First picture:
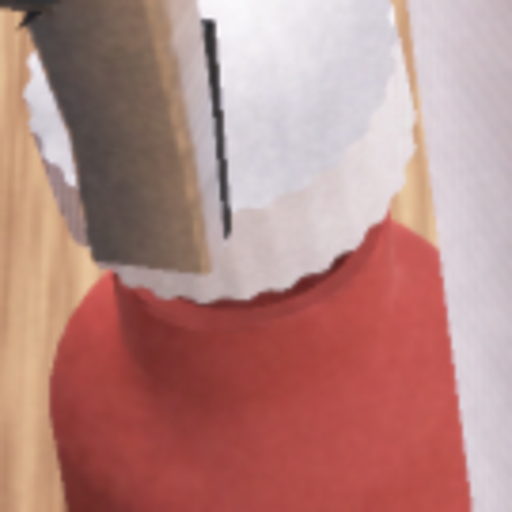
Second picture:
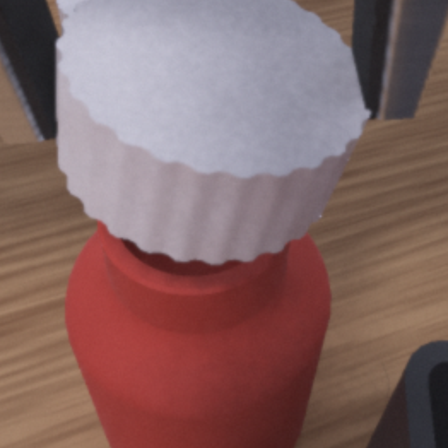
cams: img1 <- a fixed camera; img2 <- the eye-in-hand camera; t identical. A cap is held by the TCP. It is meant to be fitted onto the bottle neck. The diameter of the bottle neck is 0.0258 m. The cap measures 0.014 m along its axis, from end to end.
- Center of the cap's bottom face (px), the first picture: [236, 147]
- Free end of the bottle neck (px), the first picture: [249, 223]
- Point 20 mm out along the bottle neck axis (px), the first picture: [230, 71]
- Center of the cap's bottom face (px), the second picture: [201, 148]
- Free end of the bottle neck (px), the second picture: [196, 208]
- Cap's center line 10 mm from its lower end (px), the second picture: [216, 85]
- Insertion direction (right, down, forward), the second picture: [-0.05, 0.68, 0.73]
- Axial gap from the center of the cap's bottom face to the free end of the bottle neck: 11.2 mm
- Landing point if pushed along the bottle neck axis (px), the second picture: [203, 208]
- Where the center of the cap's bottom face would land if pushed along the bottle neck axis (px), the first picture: [246, 230]
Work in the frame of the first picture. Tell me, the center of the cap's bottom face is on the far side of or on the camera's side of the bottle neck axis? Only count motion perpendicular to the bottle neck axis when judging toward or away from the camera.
Camera's side
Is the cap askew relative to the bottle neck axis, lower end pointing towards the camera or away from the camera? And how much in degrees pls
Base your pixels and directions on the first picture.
10.0° away
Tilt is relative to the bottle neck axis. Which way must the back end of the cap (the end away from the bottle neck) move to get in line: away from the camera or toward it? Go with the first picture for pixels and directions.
Away from the camera
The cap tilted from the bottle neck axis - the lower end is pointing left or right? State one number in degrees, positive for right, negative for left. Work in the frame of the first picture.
+4.4
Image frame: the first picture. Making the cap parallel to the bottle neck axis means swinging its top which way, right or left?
Right
